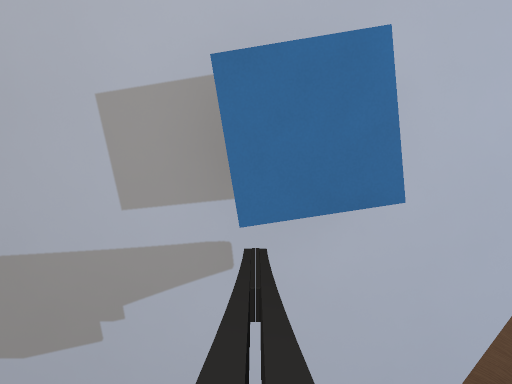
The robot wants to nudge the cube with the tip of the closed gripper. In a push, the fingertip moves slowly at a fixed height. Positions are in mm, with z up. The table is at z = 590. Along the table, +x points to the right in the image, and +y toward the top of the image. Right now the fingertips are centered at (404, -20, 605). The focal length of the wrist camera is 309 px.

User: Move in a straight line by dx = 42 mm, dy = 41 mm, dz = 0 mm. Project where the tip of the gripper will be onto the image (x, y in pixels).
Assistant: (350, 173)

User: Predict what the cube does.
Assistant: It slides, and turns counterclockwise by about 25° (seen from above).

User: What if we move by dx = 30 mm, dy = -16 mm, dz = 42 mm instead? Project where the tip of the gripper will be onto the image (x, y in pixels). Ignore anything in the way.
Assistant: (344, 354)

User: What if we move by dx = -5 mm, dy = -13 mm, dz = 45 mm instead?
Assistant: (238, 353)

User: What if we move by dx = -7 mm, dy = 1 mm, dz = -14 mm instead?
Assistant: (242, 248)

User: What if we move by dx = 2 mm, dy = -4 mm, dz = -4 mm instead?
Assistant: (258, 266)

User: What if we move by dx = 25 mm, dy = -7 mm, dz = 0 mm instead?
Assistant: (308, 276)
